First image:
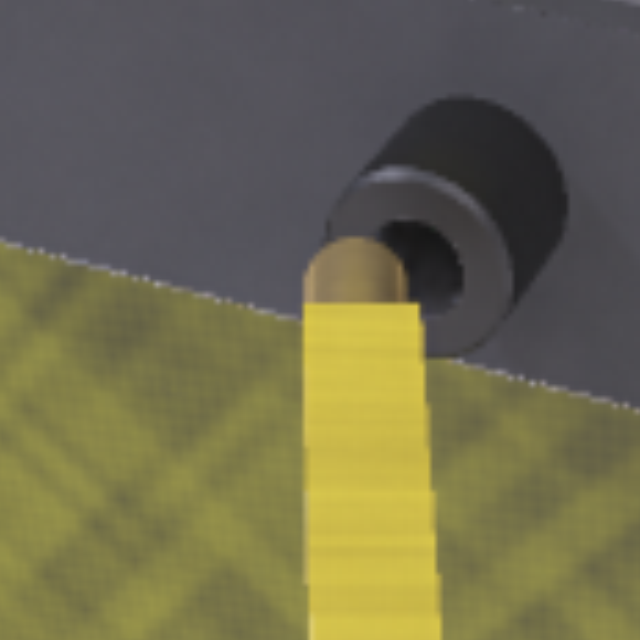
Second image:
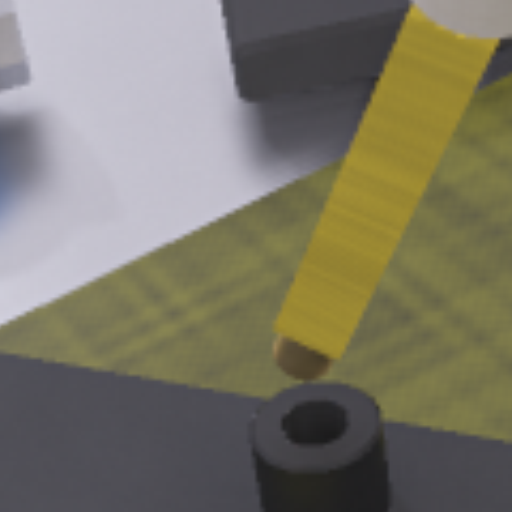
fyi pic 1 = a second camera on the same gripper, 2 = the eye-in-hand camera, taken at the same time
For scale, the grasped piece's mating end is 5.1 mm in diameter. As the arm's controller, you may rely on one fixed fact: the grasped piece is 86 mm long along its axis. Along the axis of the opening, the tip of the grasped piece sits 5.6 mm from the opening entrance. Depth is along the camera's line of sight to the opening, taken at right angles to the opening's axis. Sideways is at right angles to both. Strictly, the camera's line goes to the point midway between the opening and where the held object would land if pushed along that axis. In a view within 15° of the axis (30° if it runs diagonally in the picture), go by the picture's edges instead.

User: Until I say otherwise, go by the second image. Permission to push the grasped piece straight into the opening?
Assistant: No. Swing the grasped piece's tail end 17.5 degrees left and 18.0 degrees away from the camera, pivoting on its tip. Move the grasped piece 2 mm toward the camera. Then push it straight in.
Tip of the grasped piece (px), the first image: x=355, y=277
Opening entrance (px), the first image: x=414, y=269
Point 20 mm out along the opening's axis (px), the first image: x=268, y=453
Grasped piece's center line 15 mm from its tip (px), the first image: x=363, y=468
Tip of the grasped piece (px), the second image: x=302, y=356
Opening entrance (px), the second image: x=314, y=422
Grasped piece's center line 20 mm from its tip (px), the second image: x=368, y=216
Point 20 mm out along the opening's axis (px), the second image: x=289, y=239
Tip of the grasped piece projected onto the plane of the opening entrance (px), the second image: x=309, y=404
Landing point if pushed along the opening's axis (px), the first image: x=394, y=230
